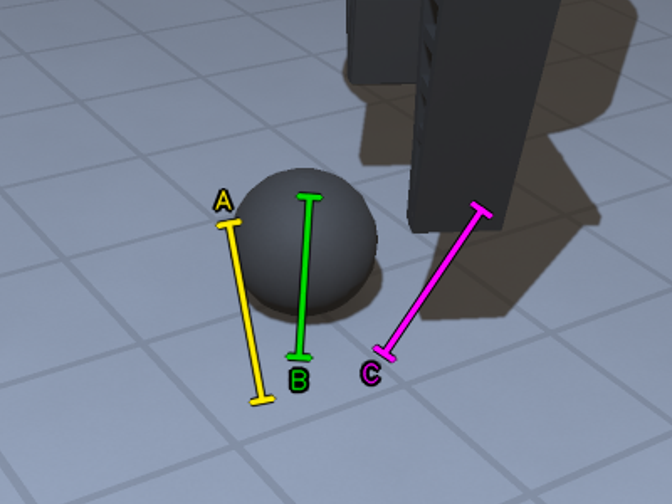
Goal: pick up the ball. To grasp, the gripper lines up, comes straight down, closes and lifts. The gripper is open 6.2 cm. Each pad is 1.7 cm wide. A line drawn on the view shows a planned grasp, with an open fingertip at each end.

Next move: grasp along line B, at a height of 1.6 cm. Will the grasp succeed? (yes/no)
yes
